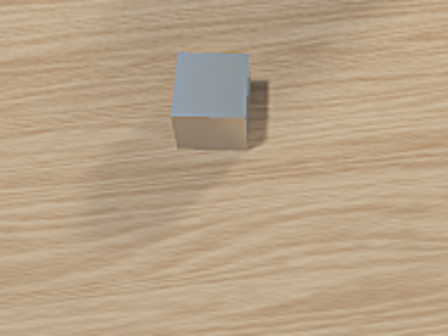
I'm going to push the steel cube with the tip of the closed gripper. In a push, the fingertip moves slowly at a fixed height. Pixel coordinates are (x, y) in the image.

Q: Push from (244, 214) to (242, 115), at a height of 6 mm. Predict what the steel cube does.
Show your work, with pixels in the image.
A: In the image, it goes mostly up.
The center of mass is at (212, 101). Projected to the push's height, it's at (214, 111).
The push's line passes right of the center of mass.
Pushing up, right of the center of mass, turns it counterclockwise.
Answer: It slides, and turns counterclockwise by about 30° (seen from above).
